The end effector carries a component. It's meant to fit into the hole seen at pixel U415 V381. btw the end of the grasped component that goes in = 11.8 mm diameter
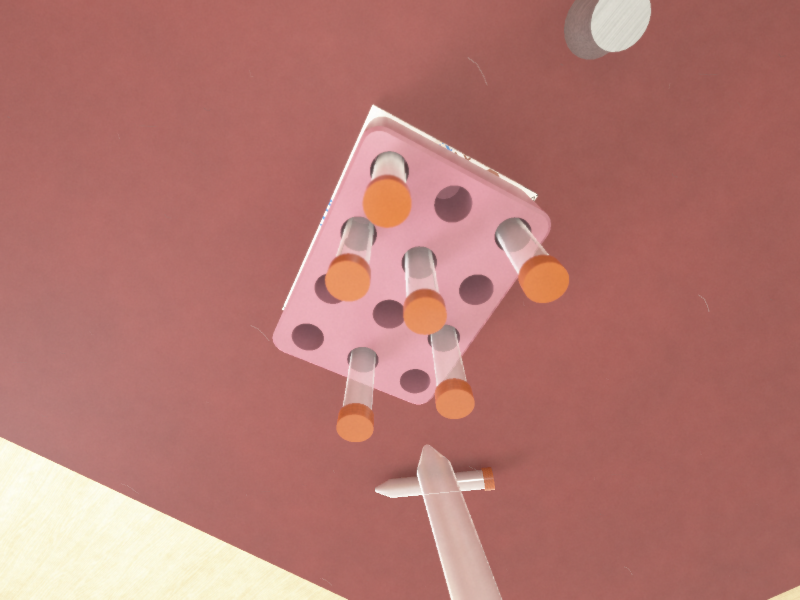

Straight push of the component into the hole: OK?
Not yet. Tilt the component's tail end 10° to the left and 5° further from the camera, pivoting on its tip. Shift the component 3 mm to the left and 14 mm further from the camera. Then push it straight in.
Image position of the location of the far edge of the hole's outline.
(415, 393)
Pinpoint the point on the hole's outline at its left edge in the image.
(399, 382)
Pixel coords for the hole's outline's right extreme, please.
(430, 380)
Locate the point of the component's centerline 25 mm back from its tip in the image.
(445, 505)
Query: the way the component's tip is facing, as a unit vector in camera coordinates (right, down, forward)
[-0.15, -0.38, 0.91]
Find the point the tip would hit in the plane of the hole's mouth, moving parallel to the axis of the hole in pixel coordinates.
(419, 356)
